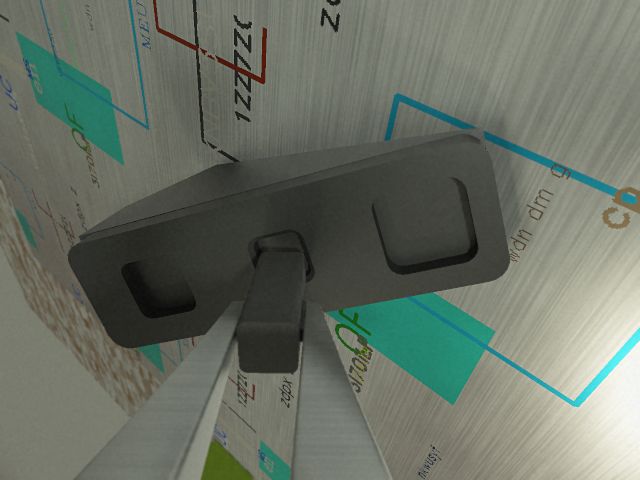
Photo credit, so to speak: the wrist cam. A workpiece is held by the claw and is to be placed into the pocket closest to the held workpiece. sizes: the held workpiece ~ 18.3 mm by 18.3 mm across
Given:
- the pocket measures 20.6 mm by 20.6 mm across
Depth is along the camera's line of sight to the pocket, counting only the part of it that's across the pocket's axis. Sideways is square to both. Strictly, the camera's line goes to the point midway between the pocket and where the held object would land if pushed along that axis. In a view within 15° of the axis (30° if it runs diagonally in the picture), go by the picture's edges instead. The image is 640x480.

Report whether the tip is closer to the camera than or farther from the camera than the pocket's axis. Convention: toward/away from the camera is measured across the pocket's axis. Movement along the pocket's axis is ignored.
Farther
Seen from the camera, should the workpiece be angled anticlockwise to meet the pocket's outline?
Yes
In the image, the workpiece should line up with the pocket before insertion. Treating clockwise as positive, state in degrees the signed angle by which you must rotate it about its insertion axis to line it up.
-18°
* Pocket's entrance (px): (281, 260)
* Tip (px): (282, 272)
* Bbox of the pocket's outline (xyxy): [249, 232, 312, 286]
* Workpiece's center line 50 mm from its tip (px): (269, 342)
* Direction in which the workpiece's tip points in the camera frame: [0.01, -0.38, 0.93]
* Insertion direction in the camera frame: [0.16, -0.41, 0.90]
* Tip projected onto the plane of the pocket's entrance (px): (284, 269)
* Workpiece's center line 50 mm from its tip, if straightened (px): (245, 346)
